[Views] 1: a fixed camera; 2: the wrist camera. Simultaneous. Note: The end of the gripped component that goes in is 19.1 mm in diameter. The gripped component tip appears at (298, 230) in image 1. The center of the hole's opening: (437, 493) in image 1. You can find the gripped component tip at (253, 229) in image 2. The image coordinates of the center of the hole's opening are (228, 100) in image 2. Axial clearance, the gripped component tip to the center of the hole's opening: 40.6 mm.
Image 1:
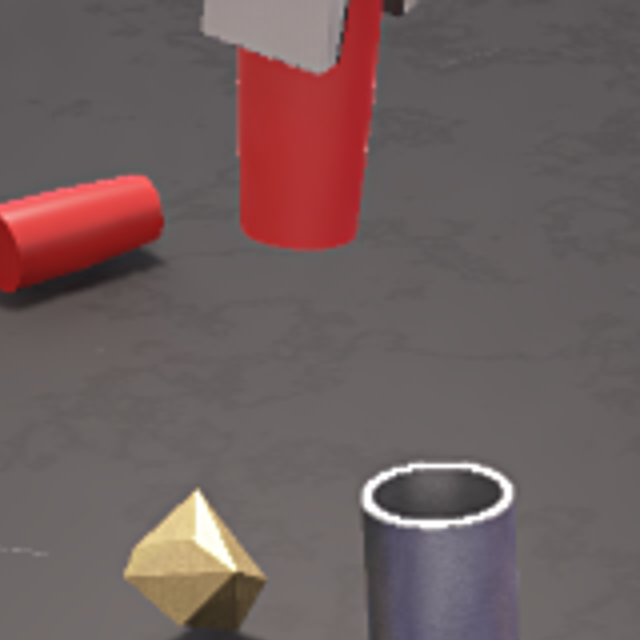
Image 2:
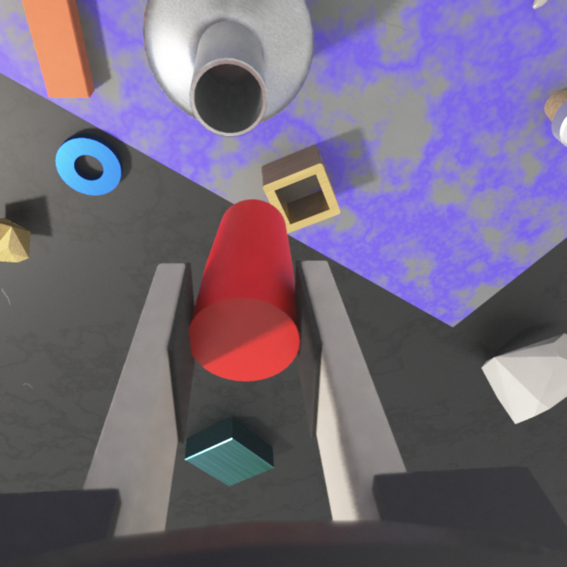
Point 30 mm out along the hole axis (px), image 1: (429, 301)
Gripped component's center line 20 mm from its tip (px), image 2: (249, 274)
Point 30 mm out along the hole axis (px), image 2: (227, 145)
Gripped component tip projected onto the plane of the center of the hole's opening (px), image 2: (249, 155)
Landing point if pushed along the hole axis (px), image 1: (314, 493)
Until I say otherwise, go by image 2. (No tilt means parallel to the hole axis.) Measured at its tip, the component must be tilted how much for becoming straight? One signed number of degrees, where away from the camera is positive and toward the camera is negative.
-4.7°
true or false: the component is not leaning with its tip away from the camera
false
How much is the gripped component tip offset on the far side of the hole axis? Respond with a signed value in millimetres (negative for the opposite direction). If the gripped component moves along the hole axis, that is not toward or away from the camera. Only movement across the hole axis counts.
17
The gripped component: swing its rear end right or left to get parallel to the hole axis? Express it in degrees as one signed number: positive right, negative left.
4.1
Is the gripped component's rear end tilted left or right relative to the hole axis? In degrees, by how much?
4.1° left
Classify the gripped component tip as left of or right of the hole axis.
Right
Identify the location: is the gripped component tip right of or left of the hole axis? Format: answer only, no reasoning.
Right
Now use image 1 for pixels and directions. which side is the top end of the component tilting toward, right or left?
right
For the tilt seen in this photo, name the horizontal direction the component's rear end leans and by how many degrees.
Right, 6.0°
